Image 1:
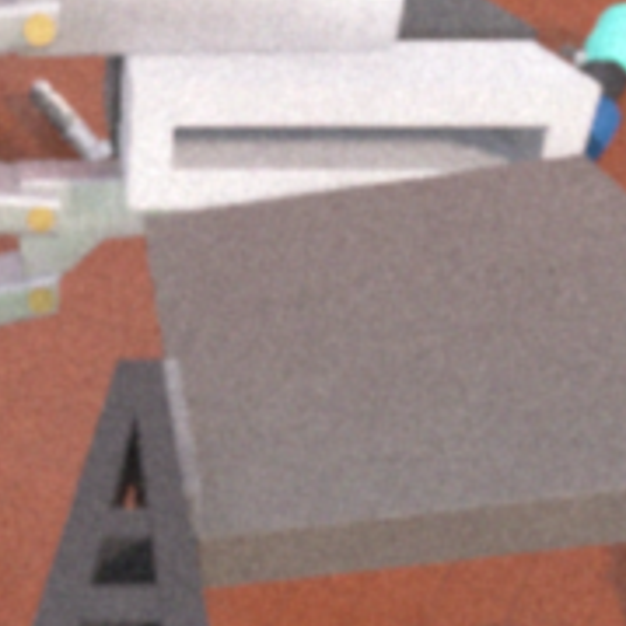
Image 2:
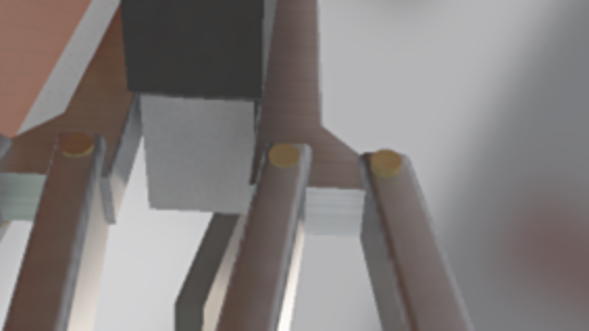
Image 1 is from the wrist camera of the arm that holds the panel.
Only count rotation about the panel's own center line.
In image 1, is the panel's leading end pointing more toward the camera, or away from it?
Away

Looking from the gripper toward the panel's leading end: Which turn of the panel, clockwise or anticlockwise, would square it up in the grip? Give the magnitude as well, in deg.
Clockwise, 9.0 deg

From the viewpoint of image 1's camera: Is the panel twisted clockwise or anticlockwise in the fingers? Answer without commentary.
Anticlockwise
